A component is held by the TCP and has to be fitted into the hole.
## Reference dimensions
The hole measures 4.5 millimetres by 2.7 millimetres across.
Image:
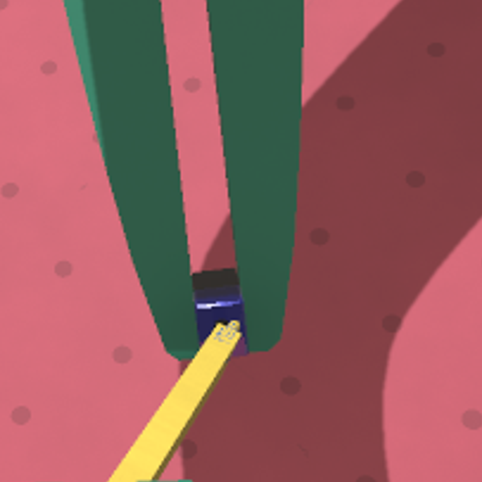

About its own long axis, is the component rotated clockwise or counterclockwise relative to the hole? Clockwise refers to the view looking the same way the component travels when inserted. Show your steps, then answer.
Across its leading end, its midline runs from (226, 327) to (238, 333)
Matched to the hole, that would run from (226, 330) to (238, 330)
So it's rolled about 29° clockwise
Answer: clockwise
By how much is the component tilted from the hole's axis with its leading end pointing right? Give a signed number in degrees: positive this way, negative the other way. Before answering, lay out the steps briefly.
Leading end at (232, 330)
50 mm back along its center line: (155, 448)
If it were straight, that would be at (255, 448)
The difference has a component of 98.0 px left
At about 7.63 px/mm, that's 98.0 / 7.63 = 12.8 mm
Its tail end leans asin(12.8 / 50) = 15° that way, so its leading end points right
Answer: 15
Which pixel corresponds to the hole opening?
(222, 331)
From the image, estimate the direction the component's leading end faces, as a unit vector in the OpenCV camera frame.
[0.36, -0.33, 0.88]
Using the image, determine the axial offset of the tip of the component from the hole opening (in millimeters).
5.0 mm
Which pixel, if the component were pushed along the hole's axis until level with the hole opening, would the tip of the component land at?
(230, 322)
